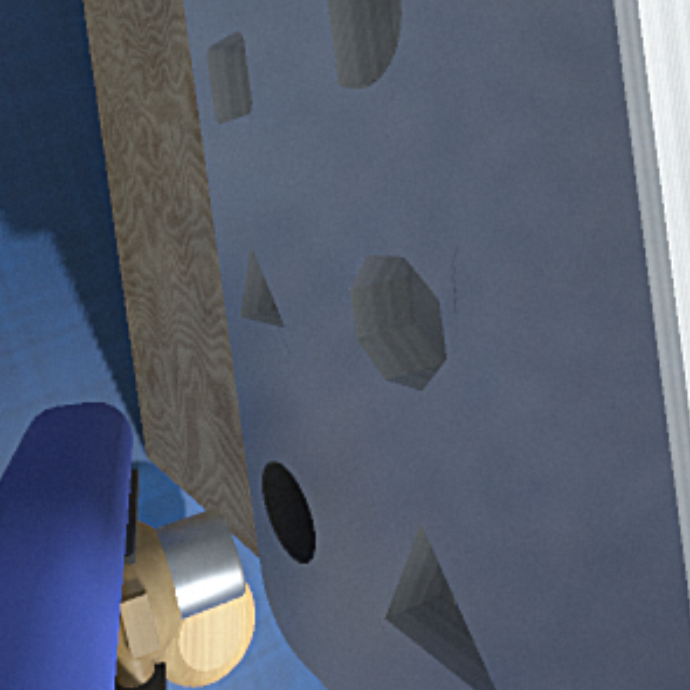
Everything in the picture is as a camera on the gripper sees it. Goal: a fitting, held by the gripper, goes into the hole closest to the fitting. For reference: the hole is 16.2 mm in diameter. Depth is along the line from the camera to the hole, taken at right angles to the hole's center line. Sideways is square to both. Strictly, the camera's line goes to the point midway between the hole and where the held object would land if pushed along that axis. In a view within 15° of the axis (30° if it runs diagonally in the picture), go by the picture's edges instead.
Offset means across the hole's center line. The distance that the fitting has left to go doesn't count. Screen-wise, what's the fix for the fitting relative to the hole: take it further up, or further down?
Take it further up on the screen.
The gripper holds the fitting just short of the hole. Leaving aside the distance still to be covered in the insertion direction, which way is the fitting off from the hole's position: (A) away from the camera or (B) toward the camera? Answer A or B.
A
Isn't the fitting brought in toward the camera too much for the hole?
No
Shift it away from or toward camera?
Toward
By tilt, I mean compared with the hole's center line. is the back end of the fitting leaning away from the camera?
yes
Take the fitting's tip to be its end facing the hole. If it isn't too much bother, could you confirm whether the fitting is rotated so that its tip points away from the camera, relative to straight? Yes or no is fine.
No
